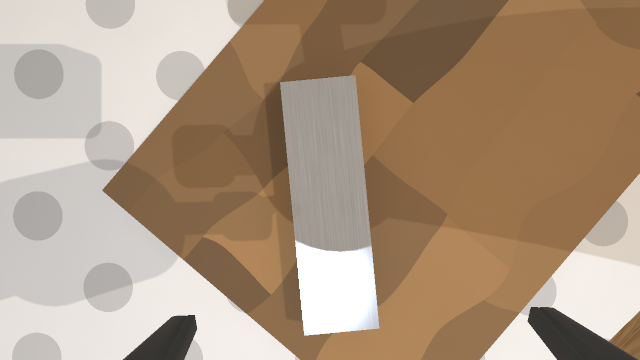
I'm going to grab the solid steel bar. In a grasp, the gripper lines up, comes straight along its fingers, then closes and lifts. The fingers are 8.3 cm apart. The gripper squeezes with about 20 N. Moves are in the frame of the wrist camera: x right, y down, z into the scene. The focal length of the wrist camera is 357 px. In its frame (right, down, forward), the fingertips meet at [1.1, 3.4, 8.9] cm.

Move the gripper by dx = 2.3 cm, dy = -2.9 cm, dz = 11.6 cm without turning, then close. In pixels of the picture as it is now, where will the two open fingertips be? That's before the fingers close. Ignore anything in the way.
[305, 190] and [449, 187]

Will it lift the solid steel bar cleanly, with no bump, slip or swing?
No
